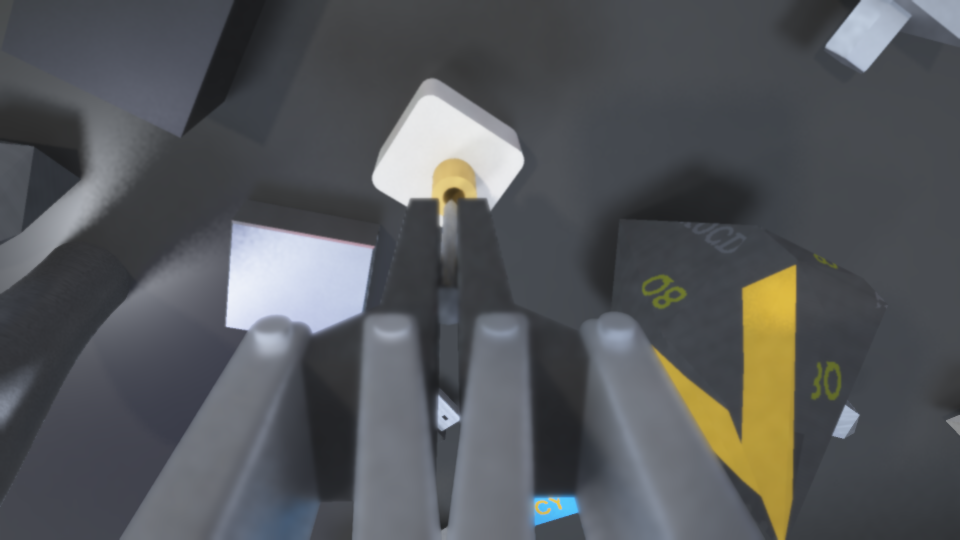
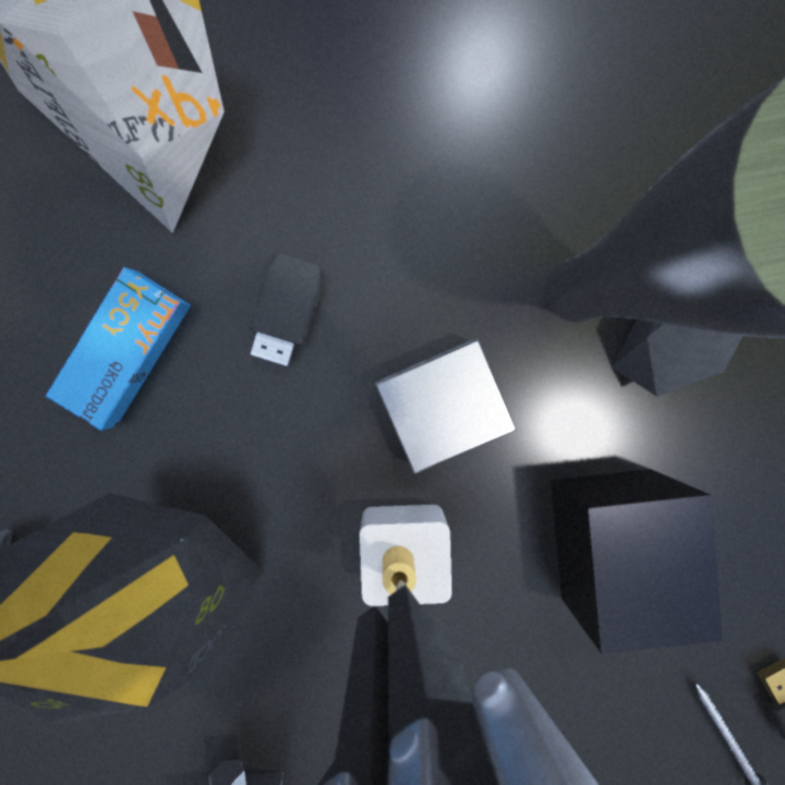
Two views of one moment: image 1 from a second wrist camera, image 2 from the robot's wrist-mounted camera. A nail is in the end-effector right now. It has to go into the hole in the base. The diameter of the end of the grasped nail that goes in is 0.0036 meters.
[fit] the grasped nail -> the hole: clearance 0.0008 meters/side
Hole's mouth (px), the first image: [454, 198]
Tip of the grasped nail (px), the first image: [451, 200]
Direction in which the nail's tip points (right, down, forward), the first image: [-0.02, -0.48, 0.88]
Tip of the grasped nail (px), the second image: [401, 580]
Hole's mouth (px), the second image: [399, 579]
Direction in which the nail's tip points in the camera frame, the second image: [-0.01, -0.03, 1.00]
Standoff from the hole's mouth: 1.4 mm
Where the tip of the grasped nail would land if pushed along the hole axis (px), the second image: [400, 578]
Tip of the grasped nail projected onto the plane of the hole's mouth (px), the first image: [451, 198]
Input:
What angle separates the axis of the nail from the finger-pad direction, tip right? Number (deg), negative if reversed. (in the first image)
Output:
1
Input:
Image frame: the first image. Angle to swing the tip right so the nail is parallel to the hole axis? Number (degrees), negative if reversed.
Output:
-1
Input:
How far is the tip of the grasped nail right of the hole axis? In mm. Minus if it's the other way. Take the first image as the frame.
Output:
-0.7
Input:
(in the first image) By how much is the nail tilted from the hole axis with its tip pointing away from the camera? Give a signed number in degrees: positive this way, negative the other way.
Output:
-1
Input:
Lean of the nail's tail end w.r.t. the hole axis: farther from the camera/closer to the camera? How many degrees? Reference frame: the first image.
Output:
Farther, 1 deg
